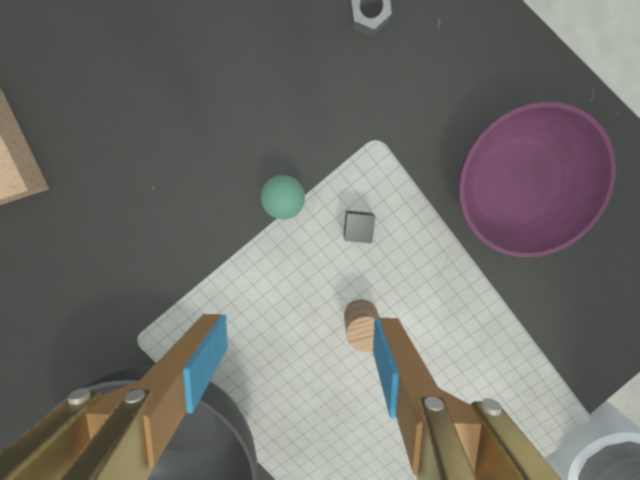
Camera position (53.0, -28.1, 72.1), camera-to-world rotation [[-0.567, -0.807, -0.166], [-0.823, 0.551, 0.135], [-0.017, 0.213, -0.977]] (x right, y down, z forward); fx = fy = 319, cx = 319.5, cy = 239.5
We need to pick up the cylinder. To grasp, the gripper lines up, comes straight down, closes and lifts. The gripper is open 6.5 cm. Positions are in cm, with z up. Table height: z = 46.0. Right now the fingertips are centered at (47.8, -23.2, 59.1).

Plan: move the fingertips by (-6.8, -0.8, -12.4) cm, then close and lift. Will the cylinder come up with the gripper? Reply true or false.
true

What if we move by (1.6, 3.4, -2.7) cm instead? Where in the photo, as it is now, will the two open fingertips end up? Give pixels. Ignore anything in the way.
(174, 316) and (296, 319)

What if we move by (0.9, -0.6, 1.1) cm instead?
(218, 321) and (379, 324)

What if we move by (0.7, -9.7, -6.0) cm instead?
(380, 186) and (492, 188)

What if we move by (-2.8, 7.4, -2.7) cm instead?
(171, 411) and (283, 414)
